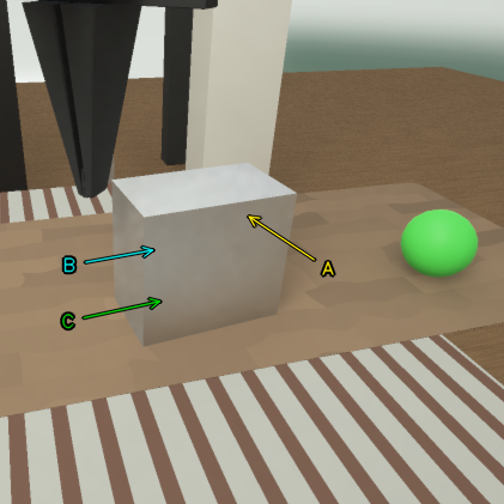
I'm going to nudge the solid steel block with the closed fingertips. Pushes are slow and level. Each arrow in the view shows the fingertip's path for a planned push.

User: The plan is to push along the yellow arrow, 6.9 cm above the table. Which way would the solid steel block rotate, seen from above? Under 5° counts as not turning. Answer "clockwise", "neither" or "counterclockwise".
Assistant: counterclockwise
